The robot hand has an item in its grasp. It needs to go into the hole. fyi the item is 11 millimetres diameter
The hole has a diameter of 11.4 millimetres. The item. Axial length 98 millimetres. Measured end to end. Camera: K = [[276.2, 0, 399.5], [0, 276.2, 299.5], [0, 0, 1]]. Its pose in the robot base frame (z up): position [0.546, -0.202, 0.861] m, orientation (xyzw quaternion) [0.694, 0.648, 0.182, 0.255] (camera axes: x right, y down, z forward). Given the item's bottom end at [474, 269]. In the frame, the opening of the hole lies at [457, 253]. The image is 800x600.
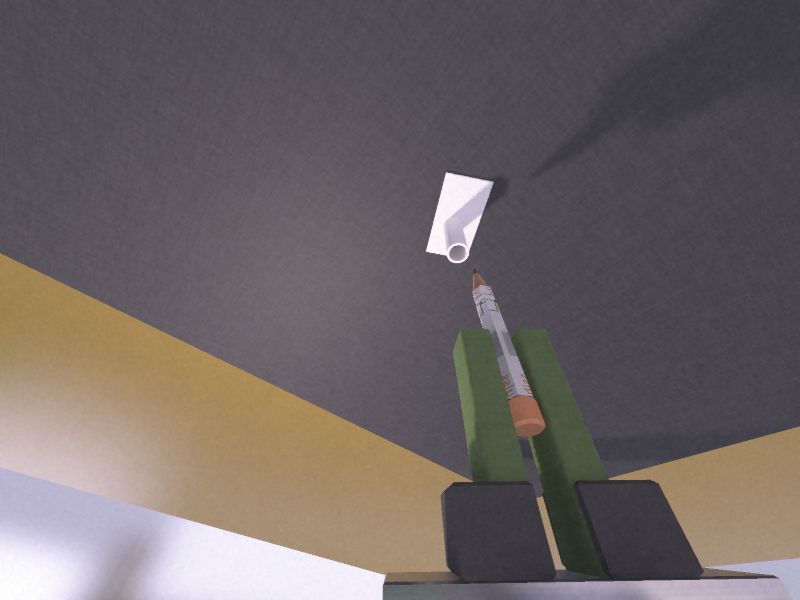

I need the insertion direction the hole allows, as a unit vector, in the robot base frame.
[0.00, 0.00, -1.00]
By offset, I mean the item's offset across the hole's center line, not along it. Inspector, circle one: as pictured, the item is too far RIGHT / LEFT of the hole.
Right
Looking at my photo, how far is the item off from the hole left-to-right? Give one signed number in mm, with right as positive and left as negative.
+7.4 mm
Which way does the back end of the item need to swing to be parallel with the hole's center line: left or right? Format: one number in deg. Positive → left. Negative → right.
1.9
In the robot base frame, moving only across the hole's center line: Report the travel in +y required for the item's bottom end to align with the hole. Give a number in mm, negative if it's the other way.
-8.6
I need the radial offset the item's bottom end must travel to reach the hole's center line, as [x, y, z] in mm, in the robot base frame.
[-4.2, -8.6, 0.0]
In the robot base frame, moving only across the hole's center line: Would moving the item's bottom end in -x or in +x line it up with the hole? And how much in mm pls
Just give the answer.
4.2 mm -x
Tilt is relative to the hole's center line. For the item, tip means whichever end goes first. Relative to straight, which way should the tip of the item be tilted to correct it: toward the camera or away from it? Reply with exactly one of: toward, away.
away
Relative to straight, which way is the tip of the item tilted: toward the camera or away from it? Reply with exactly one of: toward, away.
toward
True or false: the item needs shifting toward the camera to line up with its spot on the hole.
True
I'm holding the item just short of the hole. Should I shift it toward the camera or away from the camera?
I should shift it toward the camera.
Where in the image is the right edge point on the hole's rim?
[466, 250]
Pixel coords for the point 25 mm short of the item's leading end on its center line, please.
[482, 294]
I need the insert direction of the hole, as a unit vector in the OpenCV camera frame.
[0.08, -0.59, 0.80]
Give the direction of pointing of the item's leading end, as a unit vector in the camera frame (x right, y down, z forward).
[0.03, -0.62, 0.79]
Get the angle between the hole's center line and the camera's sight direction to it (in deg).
27.4
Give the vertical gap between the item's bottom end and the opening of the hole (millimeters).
14.9
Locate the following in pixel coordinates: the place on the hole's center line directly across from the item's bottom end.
[460, 264]
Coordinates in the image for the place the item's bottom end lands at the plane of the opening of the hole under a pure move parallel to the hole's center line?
[471, 258]
